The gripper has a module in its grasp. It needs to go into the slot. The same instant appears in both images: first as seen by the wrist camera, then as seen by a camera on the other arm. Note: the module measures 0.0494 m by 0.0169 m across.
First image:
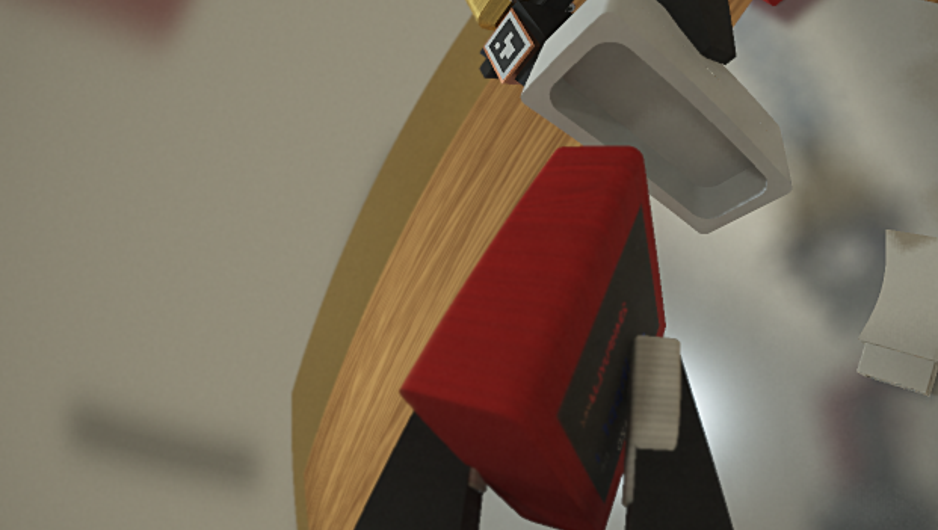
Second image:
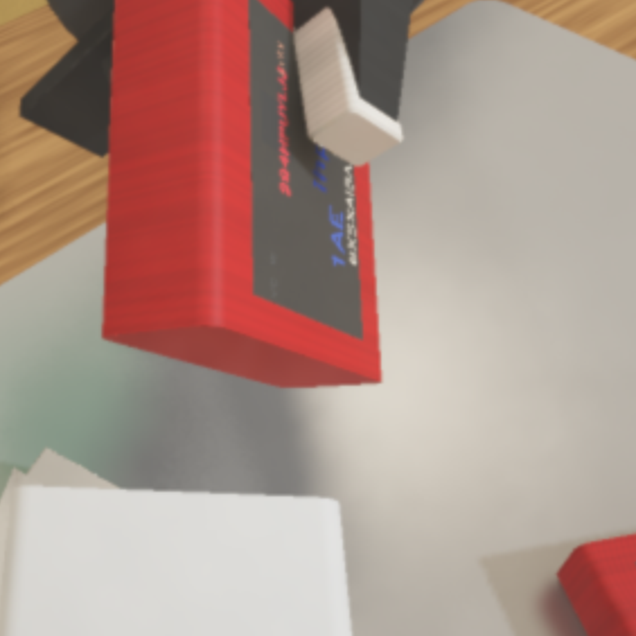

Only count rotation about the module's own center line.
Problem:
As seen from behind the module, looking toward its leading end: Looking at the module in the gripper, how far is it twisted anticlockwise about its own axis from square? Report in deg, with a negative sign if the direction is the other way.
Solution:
+13
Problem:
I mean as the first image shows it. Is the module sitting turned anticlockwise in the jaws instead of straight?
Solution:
yes
